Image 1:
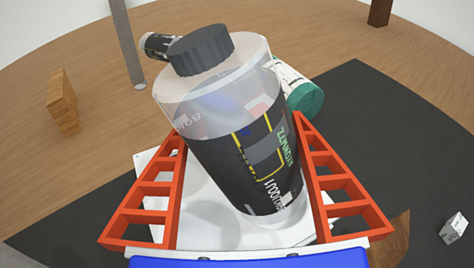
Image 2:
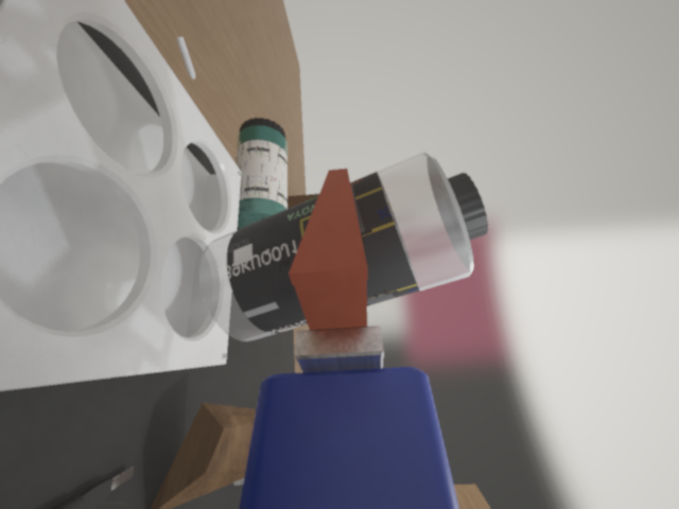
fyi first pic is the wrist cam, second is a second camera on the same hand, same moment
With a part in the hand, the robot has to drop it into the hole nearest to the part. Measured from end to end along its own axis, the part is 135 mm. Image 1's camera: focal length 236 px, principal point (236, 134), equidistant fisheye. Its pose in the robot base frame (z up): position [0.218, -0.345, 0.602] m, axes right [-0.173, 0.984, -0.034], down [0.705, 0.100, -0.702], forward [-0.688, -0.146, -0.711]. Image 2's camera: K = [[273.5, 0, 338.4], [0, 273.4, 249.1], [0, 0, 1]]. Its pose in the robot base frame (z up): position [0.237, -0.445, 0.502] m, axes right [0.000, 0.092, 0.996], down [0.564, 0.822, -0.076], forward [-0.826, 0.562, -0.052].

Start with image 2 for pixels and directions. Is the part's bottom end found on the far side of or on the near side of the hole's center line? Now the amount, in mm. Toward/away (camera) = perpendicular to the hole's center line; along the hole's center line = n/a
14 mm to the near side

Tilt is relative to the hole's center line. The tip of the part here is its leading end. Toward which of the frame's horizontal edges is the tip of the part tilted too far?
Toward the bottom edge

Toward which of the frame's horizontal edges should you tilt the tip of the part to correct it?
Toward the top edge

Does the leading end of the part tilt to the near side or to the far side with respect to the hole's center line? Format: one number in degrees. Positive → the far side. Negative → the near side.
13
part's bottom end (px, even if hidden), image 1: (270, 191)
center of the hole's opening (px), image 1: (275, 198)
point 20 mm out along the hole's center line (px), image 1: (277, 187)
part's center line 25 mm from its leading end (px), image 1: (262, 174)
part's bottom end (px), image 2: (238, 287)
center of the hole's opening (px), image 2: (198, 285)
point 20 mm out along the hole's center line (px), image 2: (228, 283)
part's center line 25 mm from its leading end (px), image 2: (274, 274)
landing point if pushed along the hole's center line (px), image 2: (185, 291)
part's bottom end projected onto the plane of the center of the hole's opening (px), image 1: (267, 208)

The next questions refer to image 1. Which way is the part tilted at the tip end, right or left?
Right

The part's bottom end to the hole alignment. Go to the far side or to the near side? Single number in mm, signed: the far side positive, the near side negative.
13
